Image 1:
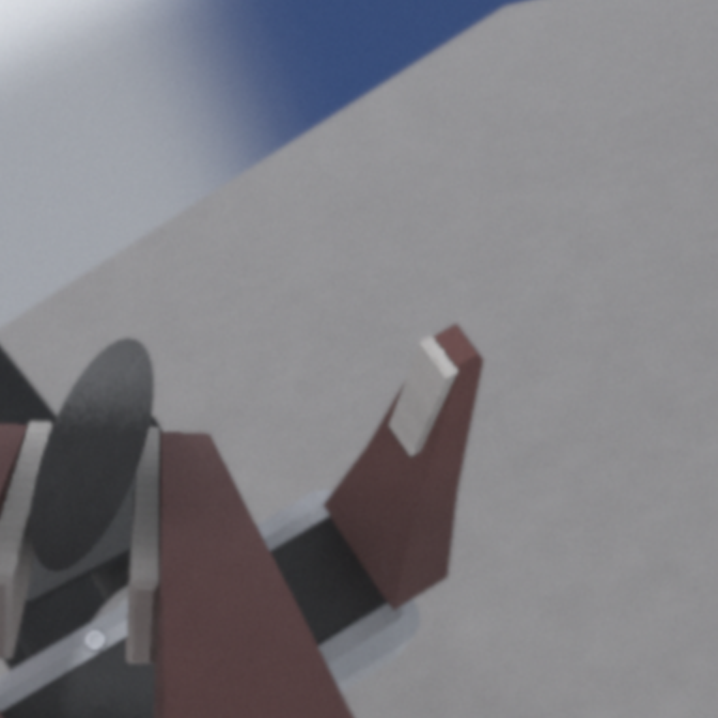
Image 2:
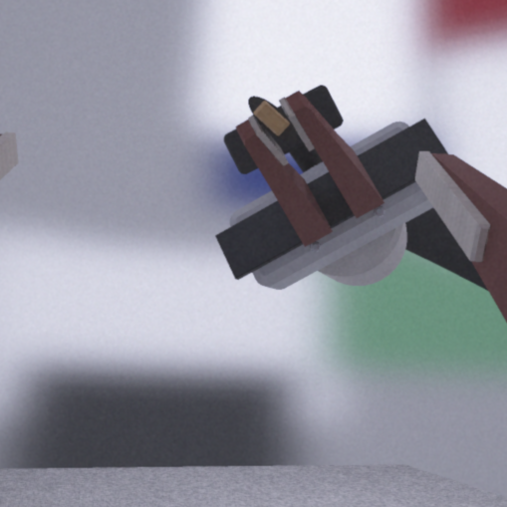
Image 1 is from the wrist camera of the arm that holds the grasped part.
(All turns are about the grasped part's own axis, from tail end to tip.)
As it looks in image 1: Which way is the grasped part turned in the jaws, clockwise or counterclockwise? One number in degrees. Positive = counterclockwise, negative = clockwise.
-18
